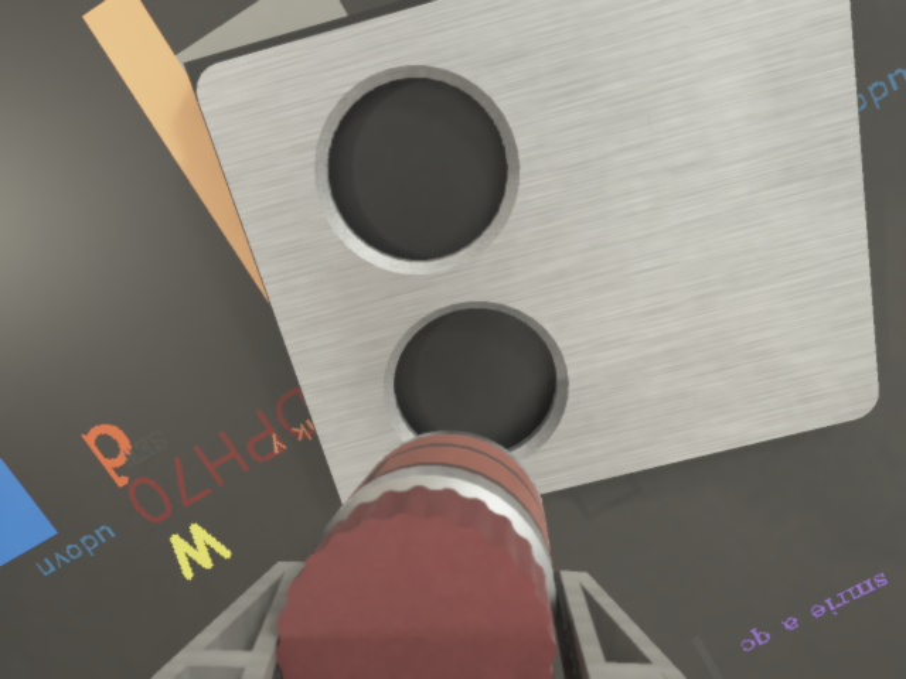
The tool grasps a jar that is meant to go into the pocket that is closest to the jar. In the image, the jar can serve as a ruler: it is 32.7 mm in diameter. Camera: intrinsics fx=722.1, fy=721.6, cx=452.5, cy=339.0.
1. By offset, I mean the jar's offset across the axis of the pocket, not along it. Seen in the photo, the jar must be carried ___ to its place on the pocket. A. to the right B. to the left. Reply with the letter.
A
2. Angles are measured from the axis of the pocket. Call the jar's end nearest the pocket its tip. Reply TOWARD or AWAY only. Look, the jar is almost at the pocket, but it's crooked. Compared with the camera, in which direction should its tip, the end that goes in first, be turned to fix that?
TOWARD
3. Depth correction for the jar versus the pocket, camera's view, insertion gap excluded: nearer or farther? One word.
nearer
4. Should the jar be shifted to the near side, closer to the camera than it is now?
Yes
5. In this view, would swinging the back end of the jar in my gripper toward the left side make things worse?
Yes
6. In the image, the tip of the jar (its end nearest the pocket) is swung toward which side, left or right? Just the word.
right
